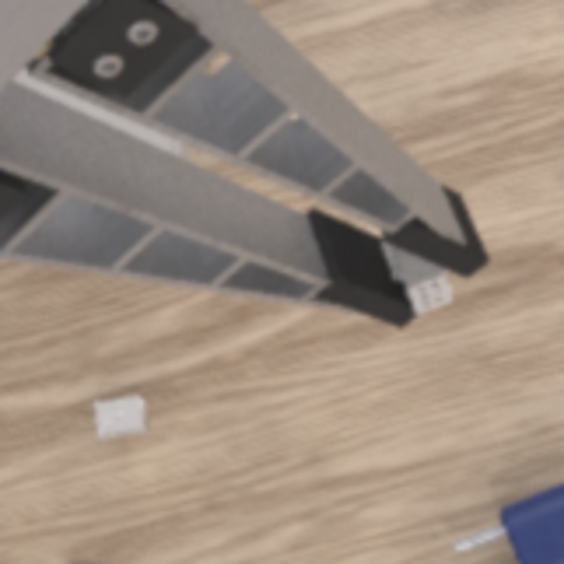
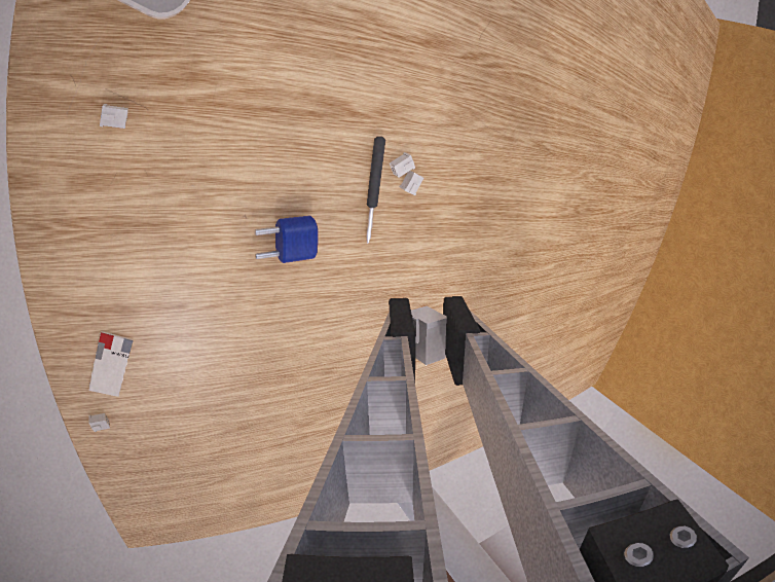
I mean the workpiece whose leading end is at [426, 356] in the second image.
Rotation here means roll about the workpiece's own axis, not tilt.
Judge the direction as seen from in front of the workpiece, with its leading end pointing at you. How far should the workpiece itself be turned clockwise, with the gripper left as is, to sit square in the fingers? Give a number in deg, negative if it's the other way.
-30
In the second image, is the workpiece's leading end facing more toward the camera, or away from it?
Away
